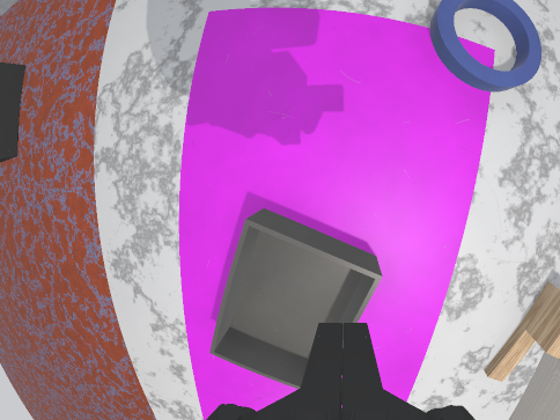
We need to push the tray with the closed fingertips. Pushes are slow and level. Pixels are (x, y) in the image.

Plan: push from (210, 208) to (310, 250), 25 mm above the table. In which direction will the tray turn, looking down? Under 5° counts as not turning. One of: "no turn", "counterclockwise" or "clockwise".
clockwise
